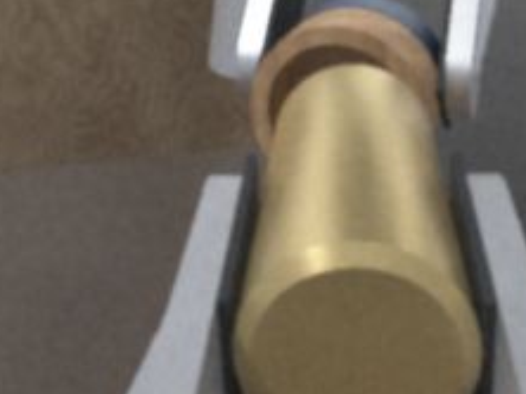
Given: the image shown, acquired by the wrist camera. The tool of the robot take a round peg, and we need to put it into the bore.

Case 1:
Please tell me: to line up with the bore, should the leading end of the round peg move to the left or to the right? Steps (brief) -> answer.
Tip at [352, 134], bore at [337, 115]
Gap along the axis ≈ 9.0 mm
Pushed straight in, it lands at [363, 117]
Its miss has a component of 27.0 px to the right
Scale that way ≈ 5.09 px/mm
Offset = 27.0 / 5.09 = 5.3 mm
So: Left
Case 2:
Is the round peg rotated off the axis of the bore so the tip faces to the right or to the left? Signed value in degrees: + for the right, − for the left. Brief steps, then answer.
Tip at [352, 134]
50 mm back along its center line: [355, 282]
If it were straight, that would be at [262, 271]
The difference has a component of 90.5 px to the right
At about 7.53 px/mm, that's 90.5 / 7.53 = 12.0 mm
Its back end leans asin(12.0 / 50) = 14° that way, so its tip points to the left
So: -14
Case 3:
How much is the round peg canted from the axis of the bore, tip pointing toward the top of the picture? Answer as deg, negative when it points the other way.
0
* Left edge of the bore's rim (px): [267, 107]
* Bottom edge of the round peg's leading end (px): [351, 194]
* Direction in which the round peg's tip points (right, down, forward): [0.07, -0.26, 0.96]
